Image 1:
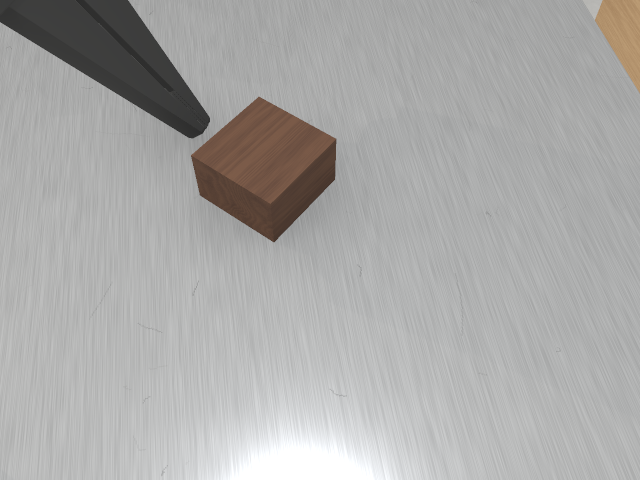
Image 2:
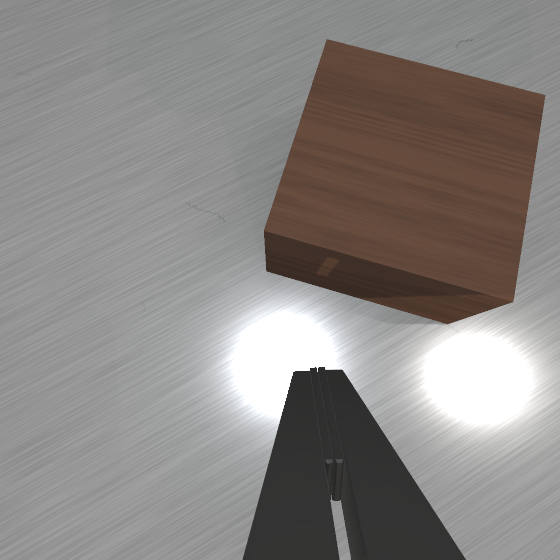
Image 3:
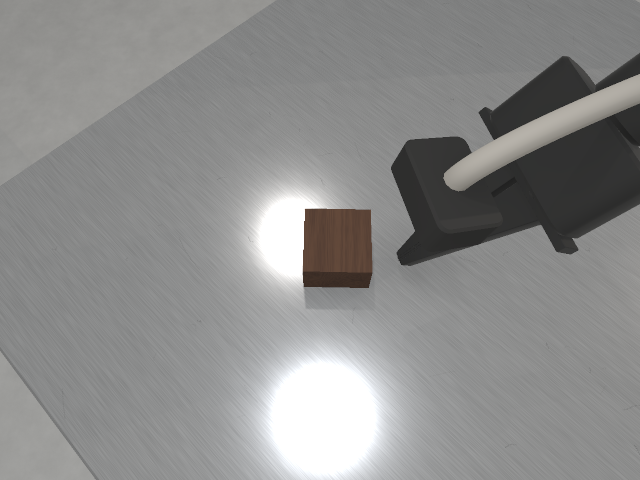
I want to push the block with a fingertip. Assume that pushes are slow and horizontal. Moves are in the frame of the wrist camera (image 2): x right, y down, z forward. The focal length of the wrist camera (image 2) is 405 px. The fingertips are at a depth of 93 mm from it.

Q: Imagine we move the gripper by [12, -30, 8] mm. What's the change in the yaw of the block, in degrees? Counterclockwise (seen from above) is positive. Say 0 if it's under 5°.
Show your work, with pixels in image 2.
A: The push goes from [316, 384] to [363, 257].
In image 2, it goes mostly up.
The center of mass is at [391, 192]. Projected to the push's height, it's at [383, 205].
The push's line passes through the center of mass.
Pushing up, through the center of mass, slides it with almost no turn.
Answer: 0
